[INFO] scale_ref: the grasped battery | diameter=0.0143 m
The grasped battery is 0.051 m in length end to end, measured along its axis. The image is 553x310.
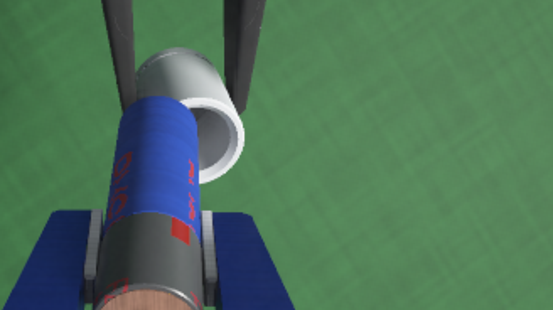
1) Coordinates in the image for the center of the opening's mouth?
[194, 143]

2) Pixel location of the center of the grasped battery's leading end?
[158, 129]

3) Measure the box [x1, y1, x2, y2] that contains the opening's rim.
[157, 110, 231, 175]

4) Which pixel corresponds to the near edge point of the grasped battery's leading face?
[147, 95]

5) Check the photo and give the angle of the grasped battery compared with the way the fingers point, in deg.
2 degrees

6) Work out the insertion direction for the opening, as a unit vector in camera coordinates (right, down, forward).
[-0.12, -0.52, 0.85]

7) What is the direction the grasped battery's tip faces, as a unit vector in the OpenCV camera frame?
[0.04, -0.52, 0.85]

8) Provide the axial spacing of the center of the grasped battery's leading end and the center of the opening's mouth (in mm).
8.6 mm

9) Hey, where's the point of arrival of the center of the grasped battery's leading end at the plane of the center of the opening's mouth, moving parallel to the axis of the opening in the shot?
[151, 107]

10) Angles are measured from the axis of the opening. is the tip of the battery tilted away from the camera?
yes

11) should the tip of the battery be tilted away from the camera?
no

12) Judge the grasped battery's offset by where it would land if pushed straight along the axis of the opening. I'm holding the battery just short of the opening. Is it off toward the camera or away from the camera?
It's off toward the camera.

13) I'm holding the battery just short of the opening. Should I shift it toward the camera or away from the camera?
I should shift it away from the camera.

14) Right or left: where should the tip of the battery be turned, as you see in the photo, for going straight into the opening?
left

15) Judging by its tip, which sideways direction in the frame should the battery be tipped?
Left
